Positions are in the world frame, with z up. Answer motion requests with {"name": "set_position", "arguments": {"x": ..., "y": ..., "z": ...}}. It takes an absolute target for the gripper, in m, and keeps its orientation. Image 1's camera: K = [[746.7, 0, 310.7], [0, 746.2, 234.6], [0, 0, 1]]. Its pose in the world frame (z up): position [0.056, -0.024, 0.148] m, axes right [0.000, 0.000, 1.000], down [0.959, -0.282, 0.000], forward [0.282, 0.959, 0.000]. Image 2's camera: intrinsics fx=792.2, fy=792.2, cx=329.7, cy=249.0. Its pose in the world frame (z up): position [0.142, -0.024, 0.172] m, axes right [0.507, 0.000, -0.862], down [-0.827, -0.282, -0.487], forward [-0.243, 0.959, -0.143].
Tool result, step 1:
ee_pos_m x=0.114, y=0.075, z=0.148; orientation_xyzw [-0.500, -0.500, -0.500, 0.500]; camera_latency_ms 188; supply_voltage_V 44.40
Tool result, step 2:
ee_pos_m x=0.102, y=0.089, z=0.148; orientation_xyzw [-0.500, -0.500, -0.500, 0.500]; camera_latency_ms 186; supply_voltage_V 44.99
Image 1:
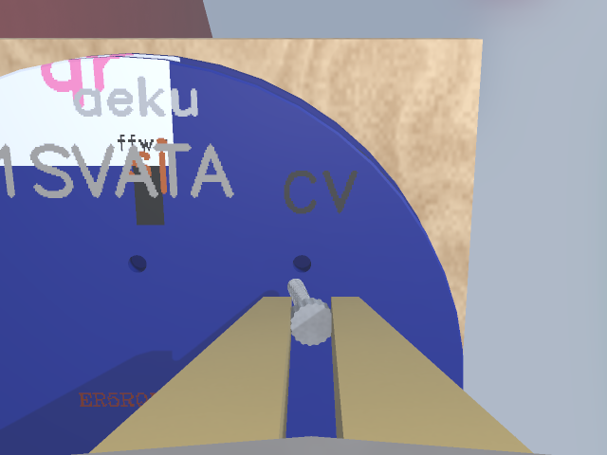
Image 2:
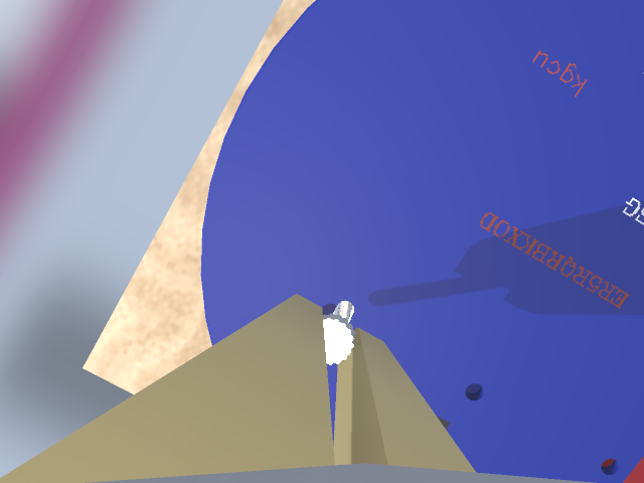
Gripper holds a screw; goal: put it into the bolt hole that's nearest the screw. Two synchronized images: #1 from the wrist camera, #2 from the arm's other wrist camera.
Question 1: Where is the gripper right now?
x=0.102, y=0.089, z=0.148
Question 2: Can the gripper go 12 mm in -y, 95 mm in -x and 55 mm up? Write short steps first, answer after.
Now at x=0.102, y=0.089, z=0.148
Move by x=-0.095, y=-0.012, z=0.055
x: 0.102 - 0.095 = 0.007
y: 0.089 - 0.012 = 0.077
z: 0.148 + 0.055 = 0.203
Final answer: {"name": "set_position", "arguments": {"x": 0.007, "y": 0.077, "z": 0.203}}
